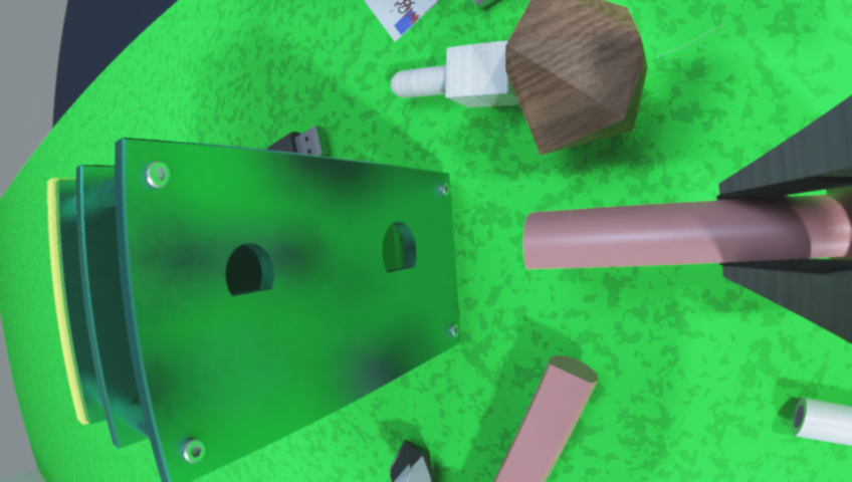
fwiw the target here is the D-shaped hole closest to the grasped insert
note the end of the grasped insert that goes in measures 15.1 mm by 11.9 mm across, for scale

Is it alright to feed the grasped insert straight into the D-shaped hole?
No. Turn the grasped insert 3° counterclockwise, as seen from its tail end. Then guide it straight in.
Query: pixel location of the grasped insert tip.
(534, 247)
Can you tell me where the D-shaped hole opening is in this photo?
(400, 252)
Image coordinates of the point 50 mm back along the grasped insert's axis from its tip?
(769, 235)
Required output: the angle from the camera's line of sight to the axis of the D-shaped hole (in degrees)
56°
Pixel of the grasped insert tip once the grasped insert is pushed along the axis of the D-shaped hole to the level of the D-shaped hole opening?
(400, 252)
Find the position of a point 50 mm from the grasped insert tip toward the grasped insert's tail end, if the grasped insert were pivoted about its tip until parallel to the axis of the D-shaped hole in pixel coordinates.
(769, 235)
